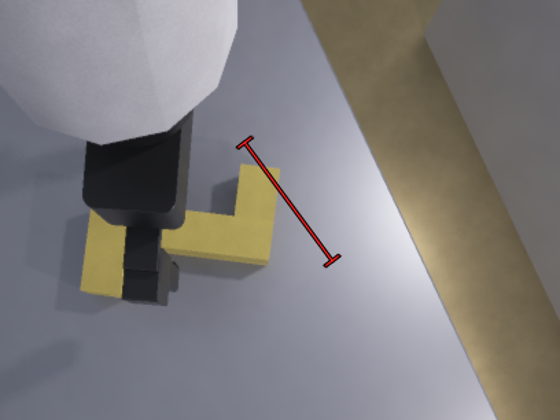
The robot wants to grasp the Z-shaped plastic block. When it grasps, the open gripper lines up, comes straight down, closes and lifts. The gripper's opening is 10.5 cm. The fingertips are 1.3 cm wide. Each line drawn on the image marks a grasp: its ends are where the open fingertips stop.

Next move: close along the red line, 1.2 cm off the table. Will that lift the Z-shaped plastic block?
No.
